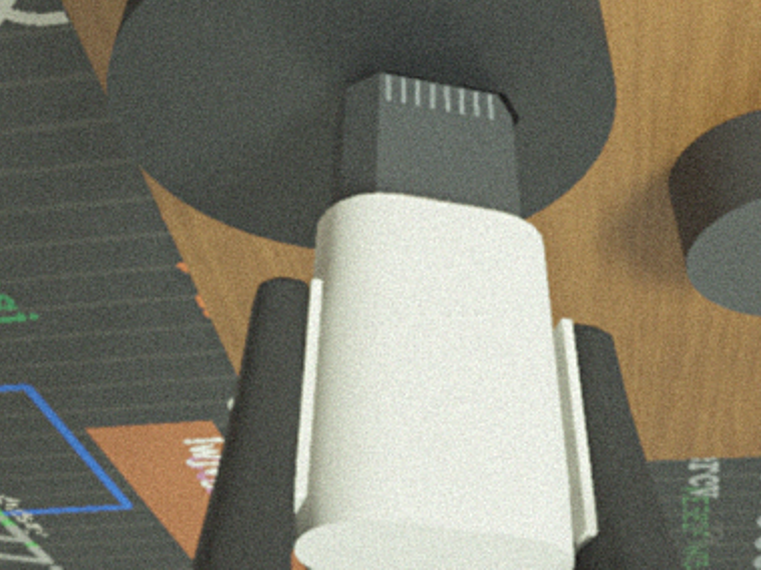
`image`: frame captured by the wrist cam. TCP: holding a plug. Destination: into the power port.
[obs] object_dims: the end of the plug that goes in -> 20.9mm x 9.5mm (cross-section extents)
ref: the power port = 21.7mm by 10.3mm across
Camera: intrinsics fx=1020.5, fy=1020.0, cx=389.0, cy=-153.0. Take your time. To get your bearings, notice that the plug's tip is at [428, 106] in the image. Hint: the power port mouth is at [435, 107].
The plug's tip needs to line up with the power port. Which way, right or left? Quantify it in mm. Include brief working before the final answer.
Leading end at [428, 106], power port at [435, 107]
Gap along the axis ≈ 2.0 mm
Pushed straight in, it lands at [428, 93]
Its miss has a component of 6.9 px left
Scale that way ≈ 8.03 px/mm
Offset = 6.9 / 8.03 = 0.9 mm
Final answer: right, 0.9 mm
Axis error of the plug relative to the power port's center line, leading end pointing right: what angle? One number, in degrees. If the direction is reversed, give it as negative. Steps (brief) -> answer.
Leading end at [428, 106]
30 mm back along its center line: [431, 353]
If it were straight, that would be at [431, 353]
The difference has a component of 0.0 px right
At about 10.12 px/mm, that's 0.0 / 10.12 = 0.0 mm
Its tail end leans asin(0.0 / 30) = 0° that way
Final answer: 0
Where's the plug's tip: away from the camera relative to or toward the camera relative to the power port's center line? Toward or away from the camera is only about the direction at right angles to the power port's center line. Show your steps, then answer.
Leading end at [428, 106], power port at [435, 107]
Gap along the axis ≈ 2.0 mm
Pushed straight in, it lands at [428, 93]
Its miss has a component of 14.7 px toward the camera
Scale that way ≈ 5.13 px/mm
Offset = 14.7 / 5.13 = 2.9 mm
Final answer: toward
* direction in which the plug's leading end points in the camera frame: [0.02, -0.61, 0.79]
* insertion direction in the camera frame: [0.02, -0.61, 0.79]
